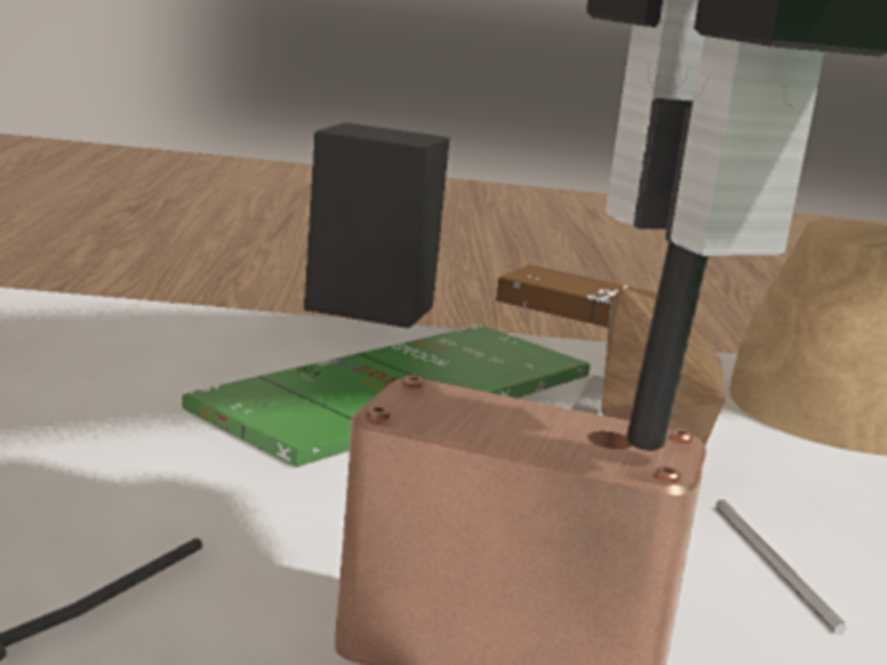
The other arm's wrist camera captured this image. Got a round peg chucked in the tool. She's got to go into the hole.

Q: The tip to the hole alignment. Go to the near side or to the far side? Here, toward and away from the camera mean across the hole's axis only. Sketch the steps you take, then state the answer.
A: Tip at (644, 444), hole at (610, 439)
Gap along the axis ≈ 3.2 mm
Pushed straight in, it lands at (641, 459)
Its miss has a component of 14.4 px to the near side
Scale that way ≈ 1.88 px/mm
Offset = 14.4 / 1.88 = 7.7 mm
So: far side

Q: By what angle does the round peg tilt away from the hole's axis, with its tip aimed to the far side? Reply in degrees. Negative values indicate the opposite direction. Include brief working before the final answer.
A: Tip at (644, 444)
30 mm back along its center line: (677, 296)
If it were straight, that would be at (669, 293)
The difference has a component of 0.9 px to the near side
At about 1.32 px/mm, that's 0.9 / 1.32 = 0.7 mm
Its back end leans asin(0.7 / 30) = 1° that way, so its tip points to the far side
So: 1

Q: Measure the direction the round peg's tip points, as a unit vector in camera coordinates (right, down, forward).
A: [-0.15, 0.92, 0.35]
